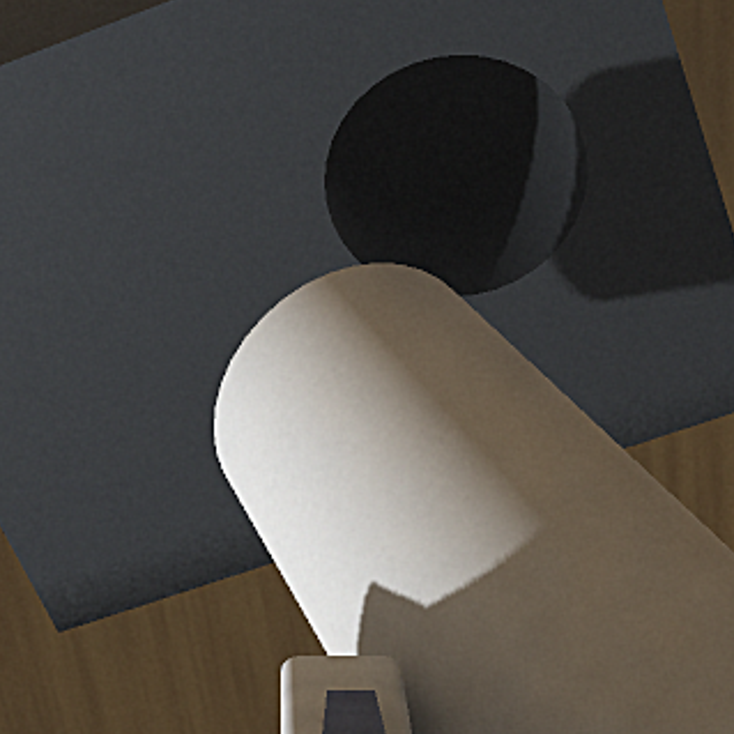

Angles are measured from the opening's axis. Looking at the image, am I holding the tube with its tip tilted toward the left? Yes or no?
Yes

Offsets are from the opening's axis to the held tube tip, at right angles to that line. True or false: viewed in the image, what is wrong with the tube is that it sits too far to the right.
False

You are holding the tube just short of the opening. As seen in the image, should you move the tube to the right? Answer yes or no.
Yes

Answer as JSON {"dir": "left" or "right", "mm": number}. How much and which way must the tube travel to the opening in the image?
{"dir": "right", "mm": 13.3}

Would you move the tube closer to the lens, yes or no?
Yes

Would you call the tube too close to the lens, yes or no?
No

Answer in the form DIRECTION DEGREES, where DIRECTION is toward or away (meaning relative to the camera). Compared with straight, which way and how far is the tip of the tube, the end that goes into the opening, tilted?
toward 5.9

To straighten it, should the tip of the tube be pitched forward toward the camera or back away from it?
The tip should be pitched back away from the camera.

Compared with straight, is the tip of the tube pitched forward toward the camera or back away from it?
The tip is pitched forward toward the camera.
